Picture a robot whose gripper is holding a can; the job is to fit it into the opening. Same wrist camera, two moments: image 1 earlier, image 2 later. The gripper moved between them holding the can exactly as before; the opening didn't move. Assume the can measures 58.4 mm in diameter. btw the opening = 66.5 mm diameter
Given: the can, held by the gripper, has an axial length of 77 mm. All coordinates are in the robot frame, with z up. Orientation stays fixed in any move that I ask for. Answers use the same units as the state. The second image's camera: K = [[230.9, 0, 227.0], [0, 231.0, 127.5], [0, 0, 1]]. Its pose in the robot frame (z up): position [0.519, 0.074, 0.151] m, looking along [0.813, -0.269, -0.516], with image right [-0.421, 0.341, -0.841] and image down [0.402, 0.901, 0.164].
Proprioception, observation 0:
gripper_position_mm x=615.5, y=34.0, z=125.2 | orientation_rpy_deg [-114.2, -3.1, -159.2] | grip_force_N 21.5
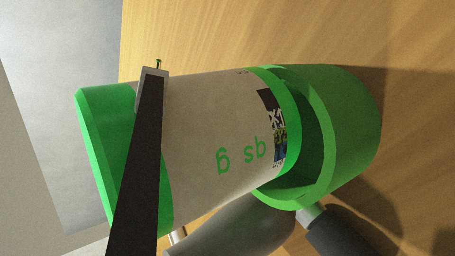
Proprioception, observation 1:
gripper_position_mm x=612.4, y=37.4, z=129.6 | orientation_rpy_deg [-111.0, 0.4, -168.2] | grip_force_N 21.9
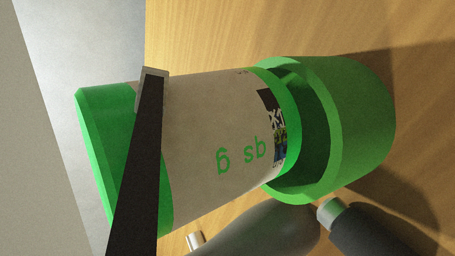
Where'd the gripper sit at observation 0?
x=615.5, y=34.0, z=125.2
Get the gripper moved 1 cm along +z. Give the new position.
x=612.4, y=37.4, z=139.6
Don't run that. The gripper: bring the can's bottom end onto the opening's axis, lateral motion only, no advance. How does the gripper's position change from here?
x=-1.6, y=7.4, z=0.0
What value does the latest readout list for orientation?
[-111.0, 0.4, -168.2]
